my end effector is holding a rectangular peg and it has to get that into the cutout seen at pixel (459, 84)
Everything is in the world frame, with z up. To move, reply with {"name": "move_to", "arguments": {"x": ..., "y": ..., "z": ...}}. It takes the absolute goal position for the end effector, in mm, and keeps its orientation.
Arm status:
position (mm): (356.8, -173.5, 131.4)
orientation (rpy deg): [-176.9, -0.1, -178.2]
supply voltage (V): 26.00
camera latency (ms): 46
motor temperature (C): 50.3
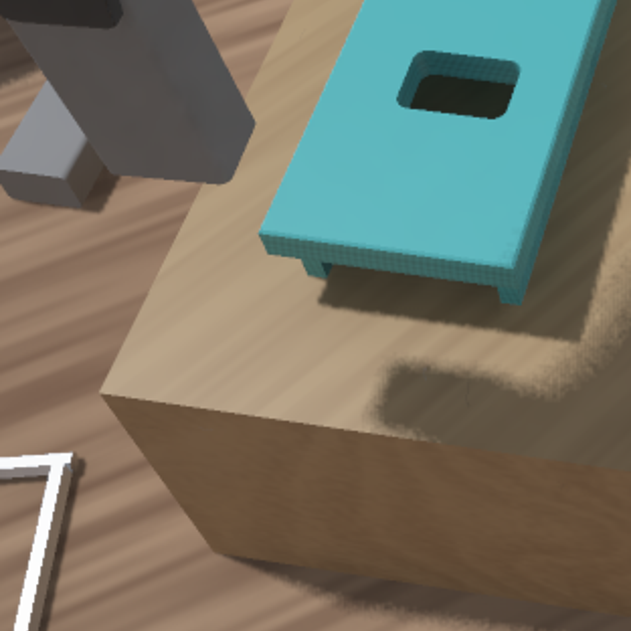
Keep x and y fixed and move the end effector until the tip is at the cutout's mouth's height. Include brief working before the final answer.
Now at (356.8, -173.5, 131.4)
Move by (0.0, 0.0, -31.0)
x: 356.8 + 0.0 = 356.8
y: -173.5 + 0.0 = -173.5
z: 131.4 - 31.0 = 100.4
Final answer: {"name": "move_to", "arguments": {"x": 356.8, "y": -173.5, "z": 100.4}}
